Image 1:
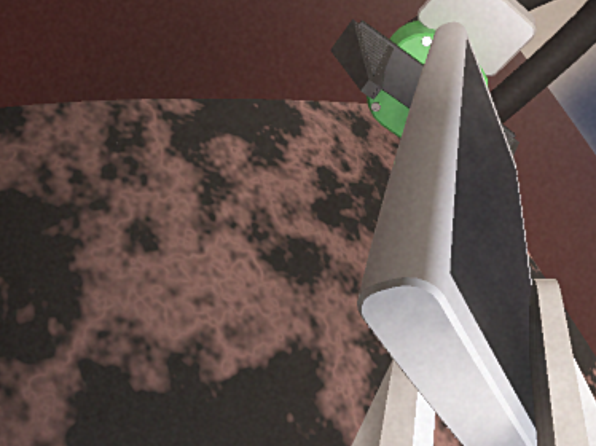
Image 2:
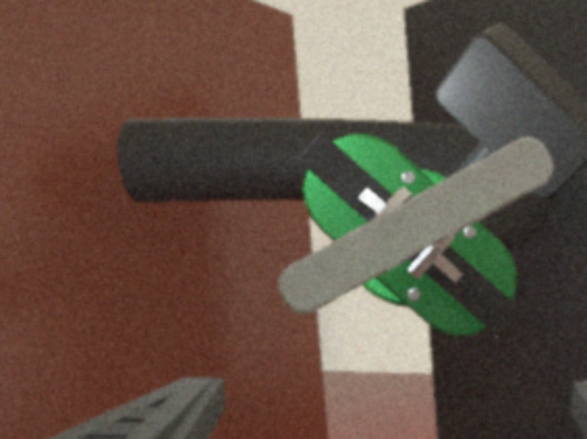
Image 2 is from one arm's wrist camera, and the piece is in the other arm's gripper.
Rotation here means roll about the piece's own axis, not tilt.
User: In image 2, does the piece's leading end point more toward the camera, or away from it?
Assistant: Toward
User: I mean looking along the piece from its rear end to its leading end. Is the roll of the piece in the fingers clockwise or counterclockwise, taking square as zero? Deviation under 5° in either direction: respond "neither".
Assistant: Counterclockwise
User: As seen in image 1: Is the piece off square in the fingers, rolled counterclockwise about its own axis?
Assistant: Yes
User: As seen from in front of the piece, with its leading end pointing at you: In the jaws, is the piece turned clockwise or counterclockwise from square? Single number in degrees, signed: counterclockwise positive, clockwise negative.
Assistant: -19
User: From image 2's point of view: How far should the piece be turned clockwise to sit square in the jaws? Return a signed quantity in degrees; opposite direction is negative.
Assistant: -19
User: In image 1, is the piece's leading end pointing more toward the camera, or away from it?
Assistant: Away
